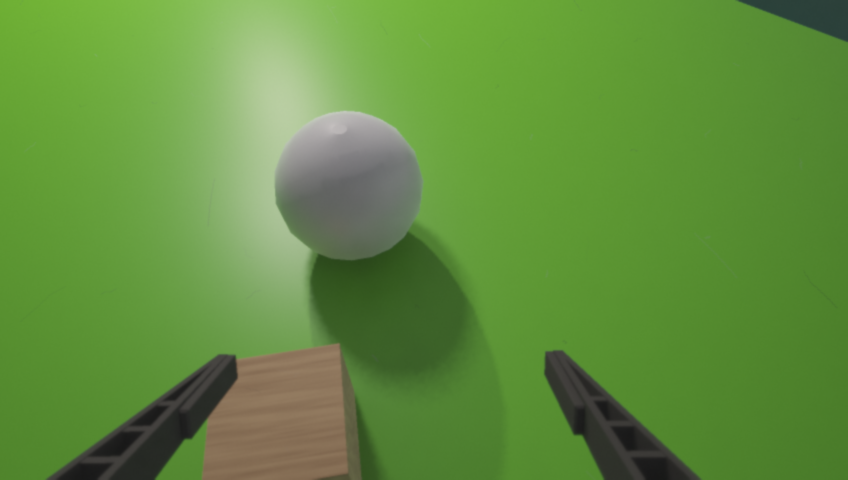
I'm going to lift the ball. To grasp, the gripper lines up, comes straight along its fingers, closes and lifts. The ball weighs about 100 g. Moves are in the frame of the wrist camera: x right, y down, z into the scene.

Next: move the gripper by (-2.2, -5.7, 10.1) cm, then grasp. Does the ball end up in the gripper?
Yes
